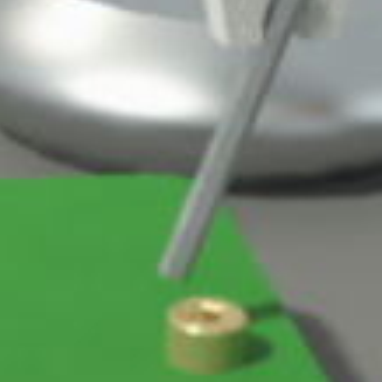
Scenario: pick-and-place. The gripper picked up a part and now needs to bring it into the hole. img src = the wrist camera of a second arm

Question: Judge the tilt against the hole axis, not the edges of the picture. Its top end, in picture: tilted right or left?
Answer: right

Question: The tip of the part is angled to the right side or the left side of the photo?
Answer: It is angled to the left side.

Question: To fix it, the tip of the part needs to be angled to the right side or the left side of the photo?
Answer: It needs to be angled to the right side.

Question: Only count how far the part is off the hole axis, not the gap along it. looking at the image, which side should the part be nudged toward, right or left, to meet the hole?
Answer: right

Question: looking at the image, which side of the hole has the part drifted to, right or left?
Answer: left

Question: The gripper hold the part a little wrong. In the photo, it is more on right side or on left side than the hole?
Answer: Left side

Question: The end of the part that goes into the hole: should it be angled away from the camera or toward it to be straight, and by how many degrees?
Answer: Away from the camera, 6°

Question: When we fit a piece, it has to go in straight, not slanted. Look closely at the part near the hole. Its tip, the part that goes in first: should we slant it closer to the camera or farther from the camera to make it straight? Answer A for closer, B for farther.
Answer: B

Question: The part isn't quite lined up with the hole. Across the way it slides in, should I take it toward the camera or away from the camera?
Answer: toward

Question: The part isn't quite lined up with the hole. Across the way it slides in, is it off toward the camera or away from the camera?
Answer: away

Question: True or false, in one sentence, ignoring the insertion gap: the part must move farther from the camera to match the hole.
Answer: False, it must not move farther from the camera.
